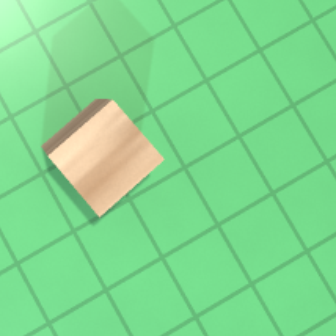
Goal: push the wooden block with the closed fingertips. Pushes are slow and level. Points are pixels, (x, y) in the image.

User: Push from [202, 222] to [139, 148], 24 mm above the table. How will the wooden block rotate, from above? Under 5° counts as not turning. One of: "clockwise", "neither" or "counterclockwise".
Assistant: counterclockwise
